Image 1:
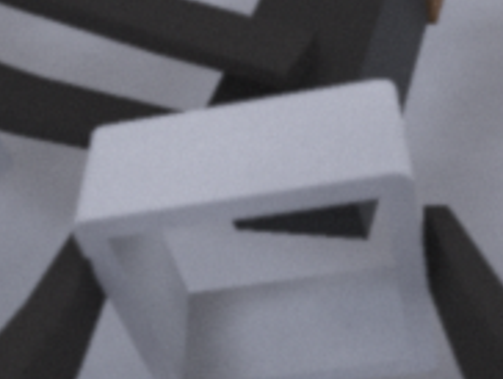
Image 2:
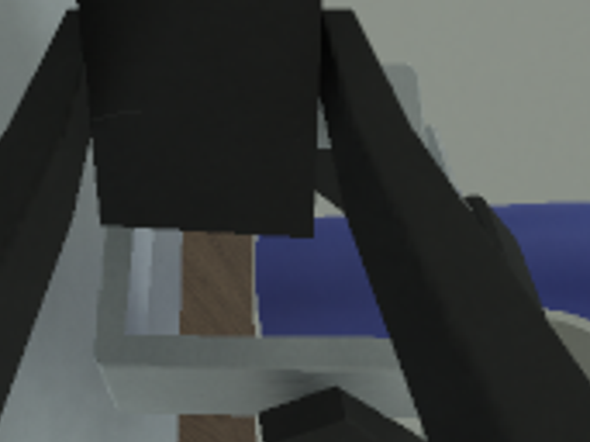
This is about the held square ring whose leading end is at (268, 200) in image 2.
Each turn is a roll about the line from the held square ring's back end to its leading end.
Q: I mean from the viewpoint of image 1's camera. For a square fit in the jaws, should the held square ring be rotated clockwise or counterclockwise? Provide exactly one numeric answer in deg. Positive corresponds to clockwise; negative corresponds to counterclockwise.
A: 12
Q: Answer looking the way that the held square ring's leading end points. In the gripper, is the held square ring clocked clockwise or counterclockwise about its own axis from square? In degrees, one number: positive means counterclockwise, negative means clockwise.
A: 12
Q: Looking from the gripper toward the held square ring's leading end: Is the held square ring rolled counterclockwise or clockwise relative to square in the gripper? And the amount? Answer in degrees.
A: 12° counterclockwise
